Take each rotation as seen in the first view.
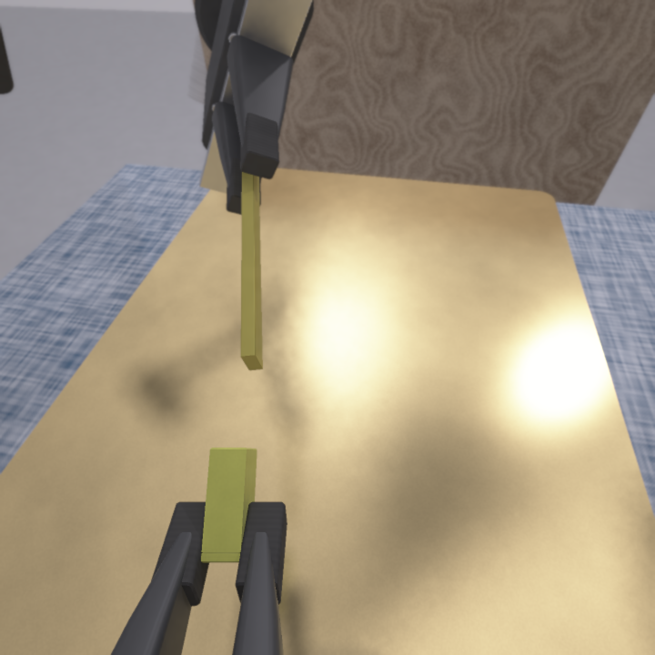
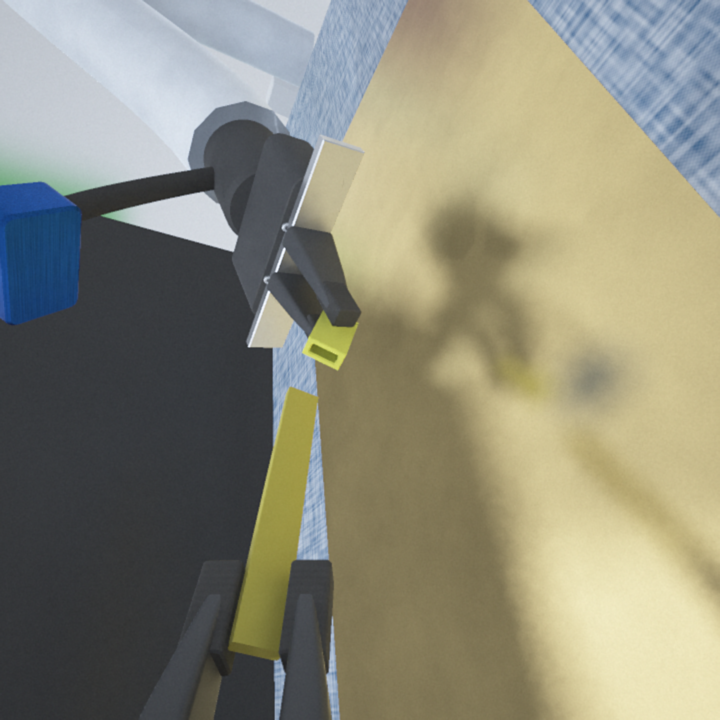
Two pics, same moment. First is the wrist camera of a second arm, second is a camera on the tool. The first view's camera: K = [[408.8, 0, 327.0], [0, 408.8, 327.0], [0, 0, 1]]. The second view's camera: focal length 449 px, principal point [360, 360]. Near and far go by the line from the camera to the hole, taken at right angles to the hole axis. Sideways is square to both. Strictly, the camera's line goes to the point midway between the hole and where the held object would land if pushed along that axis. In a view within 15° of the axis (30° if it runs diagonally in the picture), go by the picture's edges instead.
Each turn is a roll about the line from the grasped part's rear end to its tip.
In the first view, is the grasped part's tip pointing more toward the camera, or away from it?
Toward
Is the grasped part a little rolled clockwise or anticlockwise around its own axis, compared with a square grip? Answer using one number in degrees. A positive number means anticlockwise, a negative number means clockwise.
+28
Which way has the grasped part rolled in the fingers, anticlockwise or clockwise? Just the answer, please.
Anticlockwise
